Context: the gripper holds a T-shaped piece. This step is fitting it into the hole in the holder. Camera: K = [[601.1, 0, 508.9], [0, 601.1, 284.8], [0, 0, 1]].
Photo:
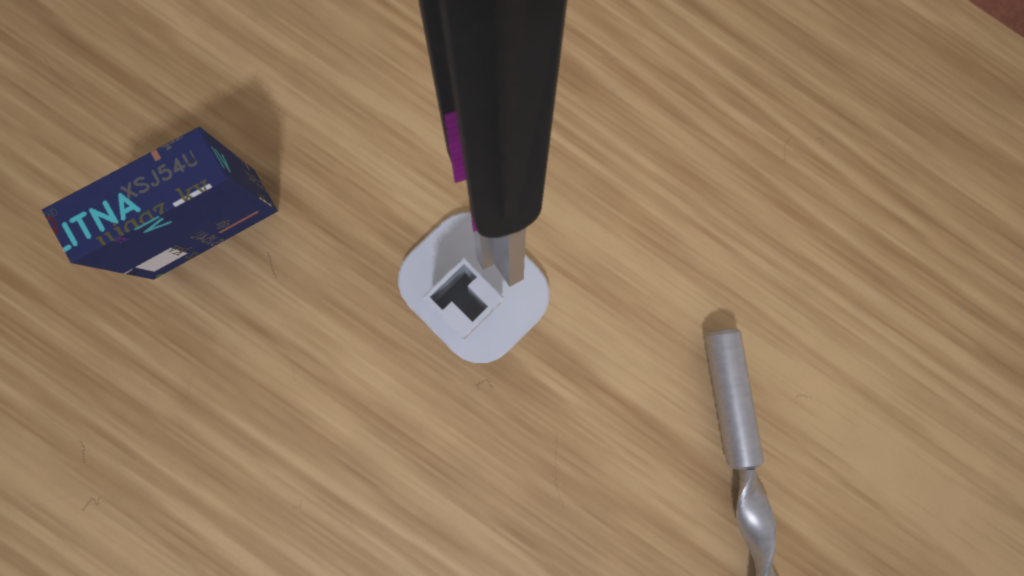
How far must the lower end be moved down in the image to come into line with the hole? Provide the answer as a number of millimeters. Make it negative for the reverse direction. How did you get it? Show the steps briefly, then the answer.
Lower end at (505, 267), hole at (463, 297)
Gap along the axis ≈ 3.0 mm
Pushed straight in, it lands at (505, 268)
Its miss has a component of 29.1 px up in the image
Scale that way ≈ 3.52 px/mm
Offset = 29.1 / 3.52 = 8.3 mm
Answer: +8.3
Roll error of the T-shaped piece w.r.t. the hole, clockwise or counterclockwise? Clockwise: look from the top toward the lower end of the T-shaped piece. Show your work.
Across its lower end, its midline runs from (487, 276) to (523, 257)
Matched to the hole, that would run from (490, 280) to (520, 253)
So it's rolled about 14° clockwise
Answer: clockwise
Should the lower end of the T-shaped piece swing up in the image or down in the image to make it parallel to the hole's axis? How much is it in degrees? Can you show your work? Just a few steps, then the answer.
Lower end at (505, 267)
10 mm back along its center line: (505, 250)
If it were straight, that would be at (507, 262)
The difference has a component of 12.1 px up in the image
At about 3.77 px/mm, that's 12.1 / 3.77 = 3.2 mm
Its top leans asin(3.2 / 10) = 19° that way, so its lower end points down in the image
Answer: up, 19°
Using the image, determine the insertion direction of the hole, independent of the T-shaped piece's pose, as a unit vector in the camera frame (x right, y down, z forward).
[-0.06, 0.10, 0.99]
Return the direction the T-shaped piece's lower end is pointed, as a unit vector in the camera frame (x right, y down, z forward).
[0.00, 0.41, 0.91]
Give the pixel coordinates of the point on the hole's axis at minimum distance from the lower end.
(463, 296)
